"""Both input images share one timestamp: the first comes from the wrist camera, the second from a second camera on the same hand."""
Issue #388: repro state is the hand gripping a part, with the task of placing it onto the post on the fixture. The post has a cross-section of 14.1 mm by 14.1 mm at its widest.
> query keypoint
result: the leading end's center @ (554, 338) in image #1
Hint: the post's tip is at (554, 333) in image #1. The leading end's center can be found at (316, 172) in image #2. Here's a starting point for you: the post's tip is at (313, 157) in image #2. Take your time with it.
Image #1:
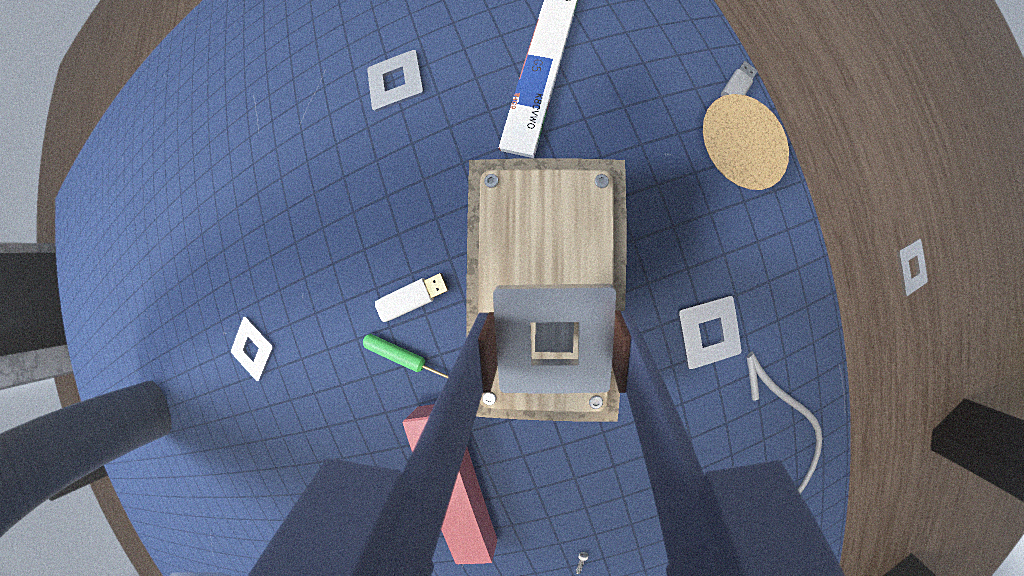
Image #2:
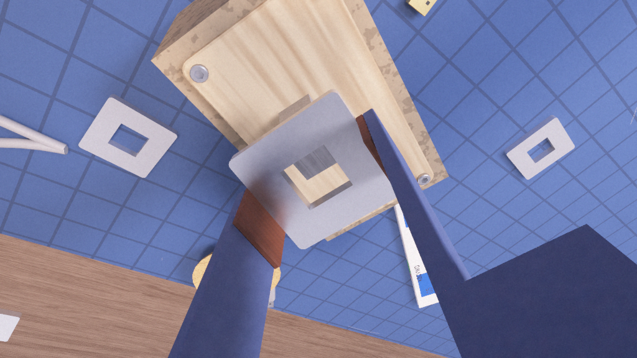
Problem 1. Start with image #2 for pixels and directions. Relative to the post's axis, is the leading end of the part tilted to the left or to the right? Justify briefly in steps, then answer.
Leading end at (316, 172)
10 mm back along its center line: (316, 187)
If it were straight, that would be at (321, 193)
The difference has a component of 3.6 px to the left
At about 3.4 px/mm, that's 3.6 / 3.4 = 1.1 mm
Its tail end leans asin(1.1 / 10) = 6° that way, so its leading end points to the right
So: Right
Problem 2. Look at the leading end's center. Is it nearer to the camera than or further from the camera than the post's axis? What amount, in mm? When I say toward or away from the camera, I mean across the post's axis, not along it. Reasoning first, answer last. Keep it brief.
Leading end at (316, 172), post at (313, 157)
Gap along the axis ≈ 8.8 mm
Pushed straight on, it lands at (312, 157)
Its miss has a component of 0.4 px nearer to the camera
Scale that way ≈ 2.42 px/mm
Offset = 0.4 / 2.42 = 0.2 mm
So: Nearer, 0.2 mm
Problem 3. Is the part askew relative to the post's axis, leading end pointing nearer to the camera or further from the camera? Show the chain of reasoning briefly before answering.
Leading end at (316, 172)
10 mm back along its center line: (316, 187)
If it were straight, that would be at (321, 193)
The difference has a component of 6.3 px nearer to the camera
At about 2.56 px/mm, that's 6.3 / 2.56 = 2.5 mm
Its tail end leans asin(2.5 / 10) = 14° that way, so its leading end points further from the camera
So: Further
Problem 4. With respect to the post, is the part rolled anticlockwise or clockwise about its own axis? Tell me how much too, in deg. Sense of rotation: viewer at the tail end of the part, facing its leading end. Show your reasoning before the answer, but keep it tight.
Across its leading end, its midline runs from (267, 203) to (369, 139)
Matched to the post, that would run from (266, 201) to (370, 141)
So it's rolled about 2° anticlockwise
So: Anticlockwise, 2°
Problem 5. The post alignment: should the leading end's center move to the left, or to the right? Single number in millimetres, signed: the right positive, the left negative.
0.2
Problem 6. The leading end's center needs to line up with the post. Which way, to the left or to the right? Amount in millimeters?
Right, 0.2 mm
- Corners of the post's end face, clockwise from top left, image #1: (535, 314), (574, 314), (573, 352), (534, 351)
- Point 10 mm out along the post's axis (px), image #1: (554, 338)
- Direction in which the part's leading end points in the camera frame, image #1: [0.10, -0.31, 0.94]
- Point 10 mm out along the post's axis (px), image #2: (318, 175)
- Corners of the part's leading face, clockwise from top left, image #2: (229, 157), (334, 86), (400, 187), (302, 243)
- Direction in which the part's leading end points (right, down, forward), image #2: [0.00, -0.43, 0.90]
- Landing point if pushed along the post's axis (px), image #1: (554, 334)
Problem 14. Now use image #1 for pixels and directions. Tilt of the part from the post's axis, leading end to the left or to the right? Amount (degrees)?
Left, 1°
